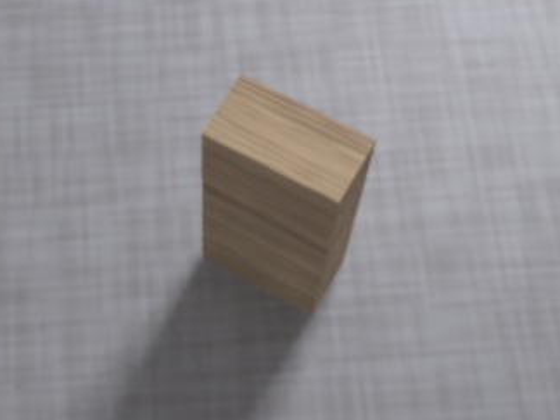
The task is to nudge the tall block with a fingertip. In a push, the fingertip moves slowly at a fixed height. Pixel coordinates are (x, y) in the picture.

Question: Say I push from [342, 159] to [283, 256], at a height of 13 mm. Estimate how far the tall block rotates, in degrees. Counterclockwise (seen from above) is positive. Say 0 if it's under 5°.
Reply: -47
